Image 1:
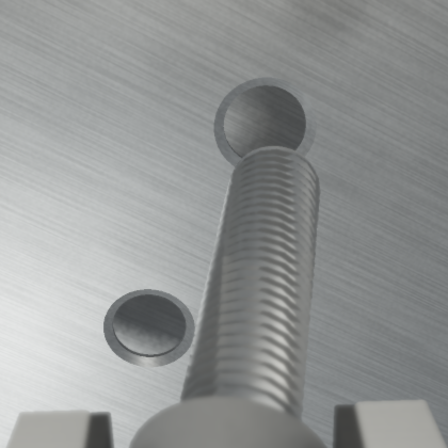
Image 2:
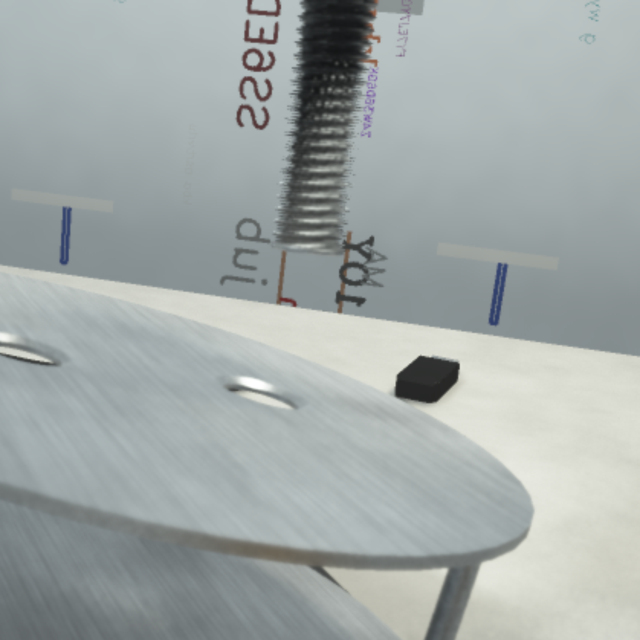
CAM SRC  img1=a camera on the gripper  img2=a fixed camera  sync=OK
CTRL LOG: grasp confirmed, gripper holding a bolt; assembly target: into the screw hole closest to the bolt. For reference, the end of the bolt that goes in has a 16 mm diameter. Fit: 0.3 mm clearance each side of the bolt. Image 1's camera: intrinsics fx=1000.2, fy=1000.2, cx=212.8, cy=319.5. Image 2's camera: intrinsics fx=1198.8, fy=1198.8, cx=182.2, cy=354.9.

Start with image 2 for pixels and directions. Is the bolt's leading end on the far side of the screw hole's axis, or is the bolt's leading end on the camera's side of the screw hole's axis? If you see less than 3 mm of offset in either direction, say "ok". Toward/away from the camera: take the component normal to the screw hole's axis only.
ok
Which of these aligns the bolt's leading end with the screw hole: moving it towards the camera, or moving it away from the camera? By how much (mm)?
1 mm towards
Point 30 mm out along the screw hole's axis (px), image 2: (302, 256)
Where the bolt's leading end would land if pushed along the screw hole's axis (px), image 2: (264, 391)
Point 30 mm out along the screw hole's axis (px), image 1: (274, 188)
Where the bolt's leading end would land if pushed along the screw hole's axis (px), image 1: (265, 122)
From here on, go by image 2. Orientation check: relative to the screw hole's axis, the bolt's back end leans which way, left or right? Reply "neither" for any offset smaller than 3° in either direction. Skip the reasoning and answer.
Left
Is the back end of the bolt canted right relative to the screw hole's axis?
No
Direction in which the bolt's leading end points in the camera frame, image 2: [-0.11, 0.98, 0.18]
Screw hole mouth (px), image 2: (262, 392)
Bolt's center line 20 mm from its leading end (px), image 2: (319, 154)
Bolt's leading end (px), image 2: (306, 251)
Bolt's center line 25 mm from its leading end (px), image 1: (262, 263)
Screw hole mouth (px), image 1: (265, 127)
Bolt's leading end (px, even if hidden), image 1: (274, 185)
